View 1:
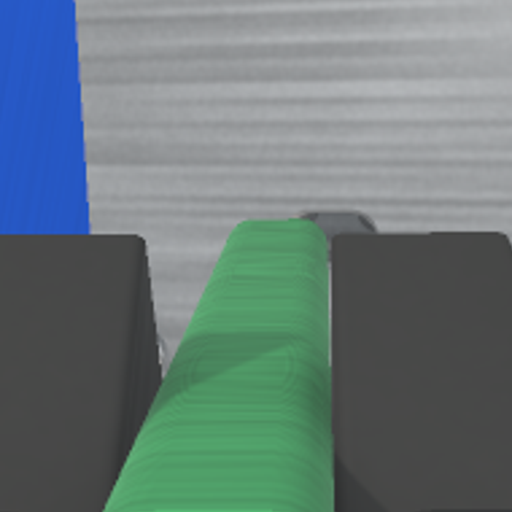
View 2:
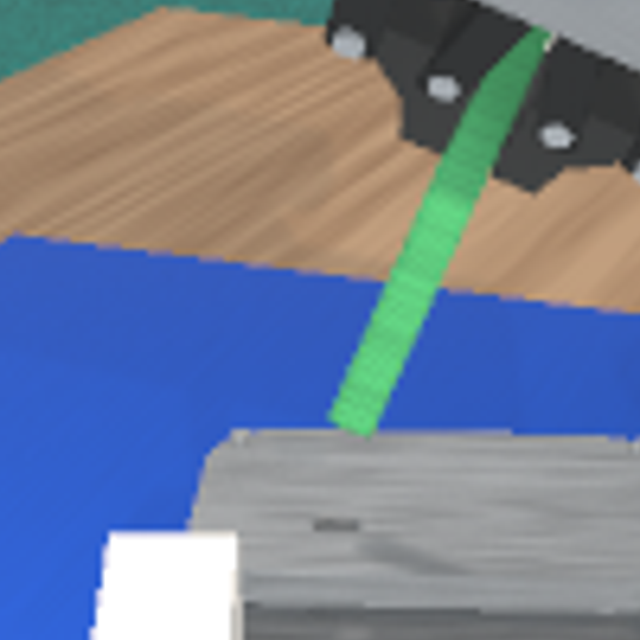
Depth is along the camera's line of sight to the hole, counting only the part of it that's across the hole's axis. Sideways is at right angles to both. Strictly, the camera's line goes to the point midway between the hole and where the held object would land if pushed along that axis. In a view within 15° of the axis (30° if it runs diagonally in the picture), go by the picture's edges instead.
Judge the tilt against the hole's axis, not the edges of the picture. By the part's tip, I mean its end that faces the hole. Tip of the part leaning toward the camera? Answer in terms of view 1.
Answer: No

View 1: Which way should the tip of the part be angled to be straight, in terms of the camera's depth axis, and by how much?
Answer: Toward the camera, 21°

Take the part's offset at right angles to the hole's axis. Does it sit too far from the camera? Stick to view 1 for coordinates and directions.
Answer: No.

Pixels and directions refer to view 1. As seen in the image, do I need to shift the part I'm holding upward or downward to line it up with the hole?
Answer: downward

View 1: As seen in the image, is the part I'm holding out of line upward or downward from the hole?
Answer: upward
